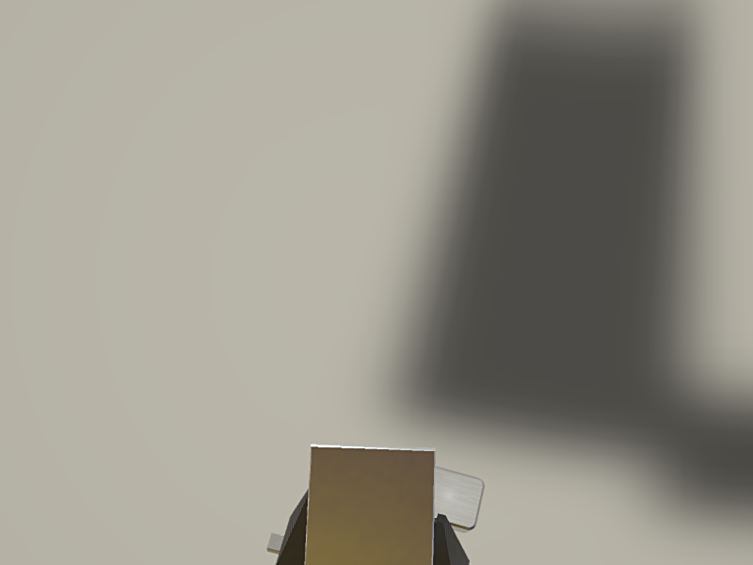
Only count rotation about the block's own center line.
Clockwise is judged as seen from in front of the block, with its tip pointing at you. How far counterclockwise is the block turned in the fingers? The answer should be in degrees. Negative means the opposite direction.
11

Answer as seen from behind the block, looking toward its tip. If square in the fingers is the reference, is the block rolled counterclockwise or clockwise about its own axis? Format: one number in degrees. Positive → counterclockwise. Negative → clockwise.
-11

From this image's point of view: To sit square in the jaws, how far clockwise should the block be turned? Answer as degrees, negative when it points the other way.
11
